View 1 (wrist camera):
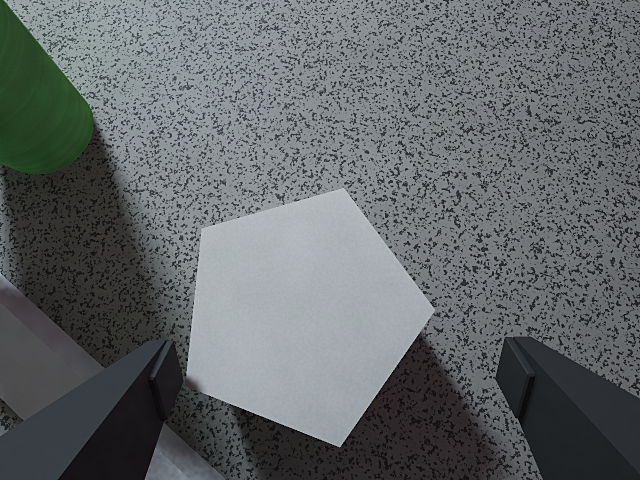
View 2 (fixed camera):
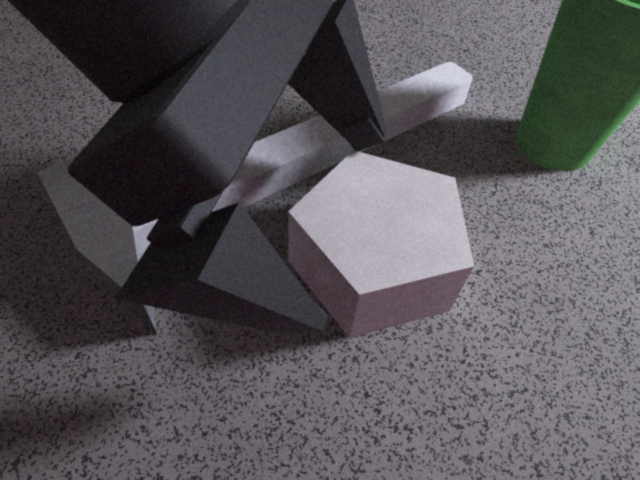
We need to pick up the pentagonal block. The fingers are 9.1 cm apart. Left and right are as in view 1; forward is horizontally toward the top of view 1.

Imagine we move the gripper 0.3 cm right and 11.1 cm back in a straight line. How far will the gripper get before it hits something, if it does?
All the way
